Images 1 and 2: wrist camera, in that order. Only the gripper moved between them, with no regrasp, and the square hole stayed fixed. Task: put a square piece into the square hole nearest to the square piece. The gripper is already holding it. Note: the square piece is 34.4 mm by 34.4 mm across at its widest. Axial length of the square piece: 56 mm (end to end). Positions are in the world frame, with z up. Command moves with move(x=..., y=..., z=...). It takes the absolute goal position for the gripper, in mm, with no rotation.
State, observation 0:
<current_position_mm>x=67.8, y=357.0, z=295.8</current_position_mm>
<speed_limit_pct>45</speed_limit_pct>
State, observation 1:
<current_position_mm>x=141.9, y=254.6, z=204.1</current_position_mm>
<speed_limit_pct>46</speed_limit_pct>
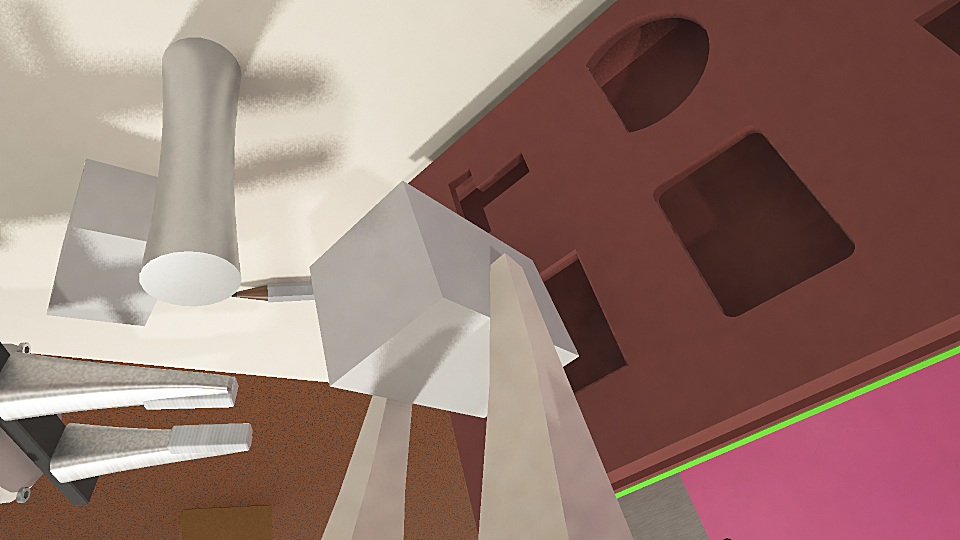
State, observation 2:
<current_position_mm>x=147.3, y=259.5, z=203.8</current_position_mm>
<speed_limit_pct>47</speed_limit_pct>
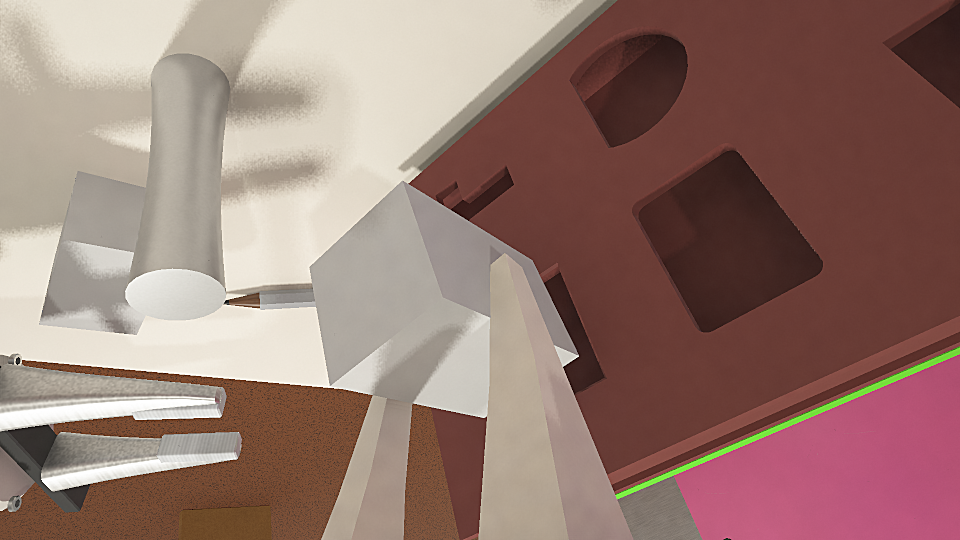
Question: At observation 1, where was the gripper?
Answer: x=141.9, y=254.6, z=204.1

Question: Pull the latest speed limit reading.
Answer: 47%
